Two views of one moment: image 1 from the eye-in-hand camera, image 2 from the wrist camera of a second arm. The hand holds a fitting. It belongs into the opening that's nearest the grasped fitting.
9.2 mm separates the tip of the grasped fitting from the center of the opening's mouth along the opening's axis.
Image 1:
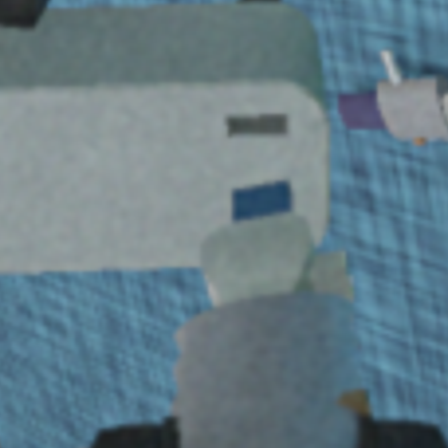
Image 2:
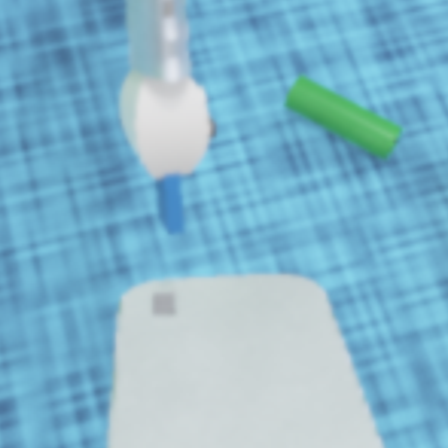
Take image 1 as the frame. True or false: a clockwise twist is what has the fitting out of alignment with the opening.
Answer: False
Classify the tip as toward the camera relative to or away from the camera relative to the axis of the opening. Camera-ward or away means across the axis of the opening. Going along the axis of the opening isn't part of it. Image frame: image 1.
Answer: away
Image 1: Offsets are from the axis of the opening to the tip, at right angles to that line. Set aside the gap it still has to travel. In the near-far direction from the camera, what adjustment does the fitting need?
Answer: Move it nearer the camera.
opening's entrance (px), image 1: (258, 125)
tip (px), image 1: (262, 191)
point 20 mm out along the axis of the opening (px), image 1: (264, 256)
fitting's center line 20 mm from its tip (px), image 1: (265, 336)
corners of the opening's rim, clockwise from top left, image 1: (226, 116), (288, 114), (289, 134), (227, 136)
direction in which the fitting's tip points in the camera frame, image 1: [0.00, -0.41, 0.91]
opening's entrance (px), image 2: (164, 303)
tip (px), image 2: (171, 225)
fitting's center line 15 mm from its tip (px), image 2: (161, 94)
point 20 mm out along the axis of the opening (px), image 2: (156, 132)
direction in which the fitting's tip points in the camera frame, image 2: [0.05, 0.96, 0.27]
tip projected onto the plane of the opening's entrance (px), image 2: (174, 302)
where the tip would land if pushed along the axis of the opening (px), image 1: (259, 134)
